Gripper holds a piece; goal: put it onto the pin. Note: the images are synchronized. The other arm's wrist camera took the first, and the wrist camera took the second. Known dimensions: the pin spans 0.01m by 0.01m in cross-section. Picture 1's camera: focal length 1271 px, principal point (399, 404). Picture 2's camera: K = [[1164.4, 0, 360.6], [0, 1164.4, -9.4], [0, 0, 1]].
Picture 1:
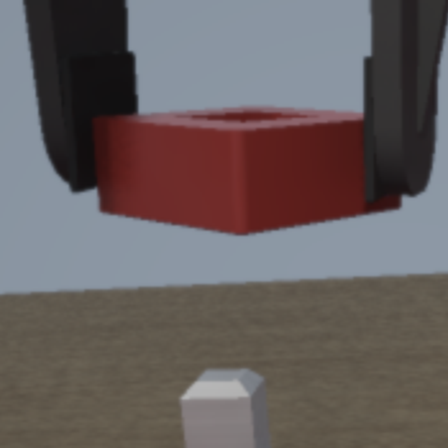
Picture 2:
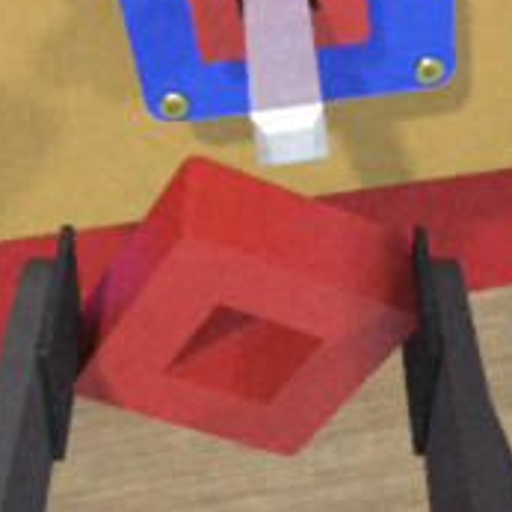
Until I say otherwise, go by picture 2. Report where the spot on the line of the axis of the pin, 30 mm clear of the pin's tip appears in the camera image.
(308, 318)
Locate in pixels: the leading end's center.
(245, 270)
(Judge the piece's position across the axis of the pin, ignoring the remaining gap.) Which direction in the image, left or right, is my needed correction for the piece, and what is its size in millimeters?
Right, 7.2 mm
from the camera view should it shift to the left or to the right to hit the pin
to the right
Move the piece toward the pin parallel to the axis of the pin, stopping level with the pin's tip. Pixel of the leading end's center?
(238, 138)
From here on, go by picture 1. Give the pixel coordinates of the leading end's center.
(251, 210)
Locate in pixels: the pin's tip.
(222, 375)
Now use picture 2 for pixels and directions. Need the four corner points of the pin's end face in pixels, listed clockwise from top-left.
(266, 132), (311, 126), (315, 158), (272, 164)
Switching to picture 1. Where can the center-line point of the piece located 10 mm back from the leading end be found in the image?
(248, 135)
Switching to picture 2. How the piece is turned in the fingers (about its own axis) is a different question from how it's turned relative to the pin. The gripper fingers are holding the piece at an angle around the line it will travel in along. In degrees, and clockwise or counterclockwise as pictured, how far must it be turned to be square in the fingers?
28 degrees, counterclockwise
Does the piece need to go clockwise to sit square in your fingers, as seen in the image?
No
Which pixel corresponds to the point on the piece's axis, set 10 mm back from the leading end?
(243, 338)
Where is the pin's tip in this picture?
(291, 145)
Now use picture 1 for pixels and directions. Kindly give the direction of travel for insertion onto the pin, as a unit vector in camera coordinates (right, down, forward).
[0.06, 0.96, 0.29]
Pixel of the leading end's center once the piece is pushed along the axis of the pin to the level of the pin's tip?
(266, 379)
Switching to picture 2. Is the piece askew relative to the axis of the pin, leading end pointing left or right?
Right
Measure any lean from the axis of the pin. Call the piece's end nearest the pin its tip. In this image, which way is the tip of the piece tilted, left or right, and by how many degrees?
Right, 3 degrees
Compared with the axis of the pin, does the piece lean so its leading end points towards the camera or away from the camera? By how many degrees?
0°
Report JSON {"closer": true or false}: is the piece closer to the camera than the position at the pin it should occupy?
{"closer": true}
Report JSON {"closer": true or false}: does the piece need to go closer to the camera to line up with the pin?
{"closer": false}
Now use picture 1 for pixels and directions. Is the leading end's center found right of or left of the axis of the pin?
Right
